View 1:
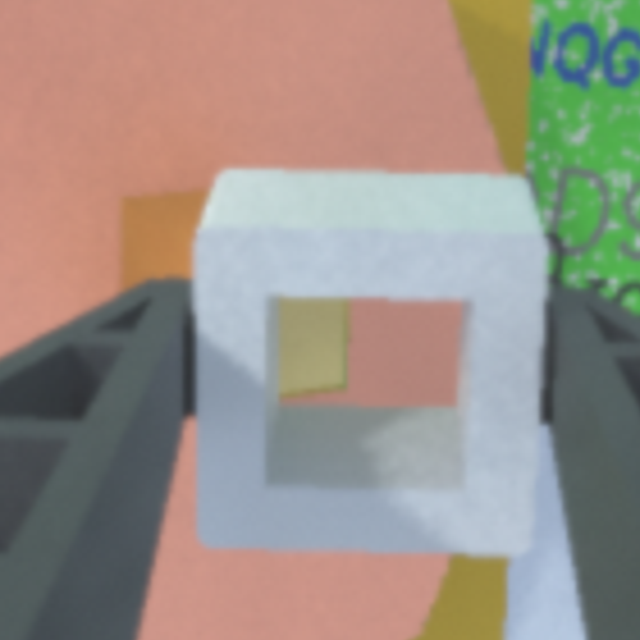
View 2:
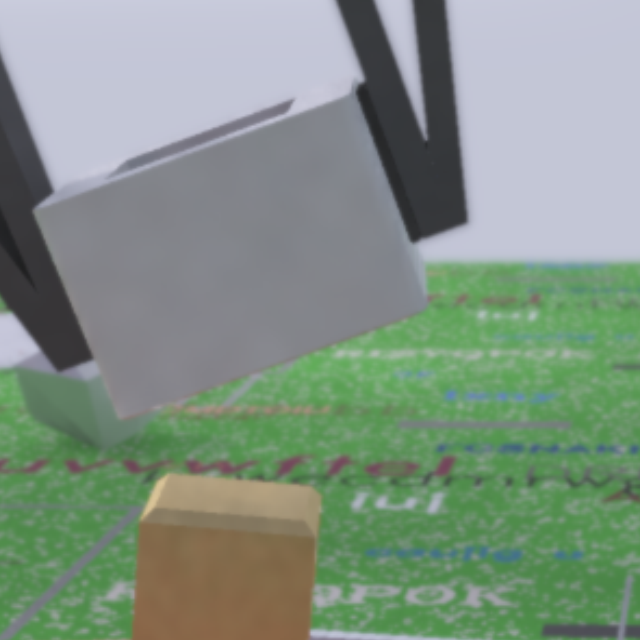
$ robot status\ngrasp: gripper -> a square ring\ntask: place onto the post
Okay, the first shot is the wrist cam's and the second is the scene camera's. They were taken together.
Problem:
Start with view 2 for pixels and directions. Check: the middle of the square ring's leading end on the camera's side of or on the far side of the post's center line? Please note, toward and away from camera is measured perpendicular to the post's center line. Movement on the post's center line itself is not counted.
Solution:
far side
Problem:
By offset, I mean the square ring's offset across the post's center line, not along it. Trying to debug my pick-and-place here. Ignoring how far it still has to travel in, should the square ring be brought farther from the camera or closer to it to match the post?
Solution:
Closer
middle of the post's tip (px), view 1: [282, 330]
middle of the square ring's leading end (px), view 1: [369, 320]
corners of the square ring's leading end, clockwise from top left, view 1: [215, 168], [530, 174], [516, 466], [216, 459]
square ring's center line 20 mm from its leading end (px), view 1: [367, 394]
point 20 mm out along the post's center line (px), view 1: [364, 391]
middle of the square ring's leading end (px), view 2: [281, 337]
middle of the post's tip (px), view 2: [235, 496]
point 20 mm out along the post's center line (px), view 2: [251, 286]
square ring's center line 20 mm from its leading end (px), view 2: [203, 137]
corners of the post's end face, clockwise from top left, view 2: [169, 473], [310, 485], [304, 520], [154, 507]
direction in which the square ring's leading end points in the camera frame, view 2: [0.34, 0.91, 0.26]
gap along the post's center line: 14.6 mm
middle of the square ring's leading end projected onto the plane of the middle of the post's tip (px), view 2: [269, 486]
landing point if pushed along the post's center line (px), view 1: [309, 280]
